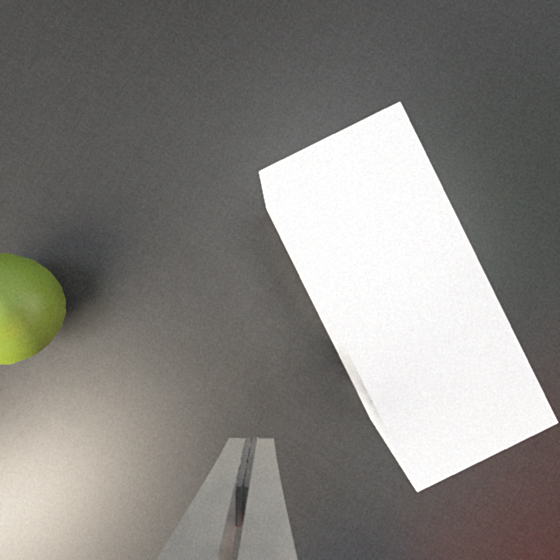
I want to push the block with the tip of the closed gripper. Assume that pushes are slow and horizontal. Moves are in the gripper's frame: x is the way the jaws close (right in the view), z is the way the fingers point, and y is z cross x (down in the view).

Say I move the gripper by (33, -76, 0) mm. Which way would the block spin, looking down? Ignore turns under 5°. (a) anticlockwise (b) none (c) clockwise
c

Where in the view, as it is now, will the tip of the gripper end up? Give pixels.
(346, 240)
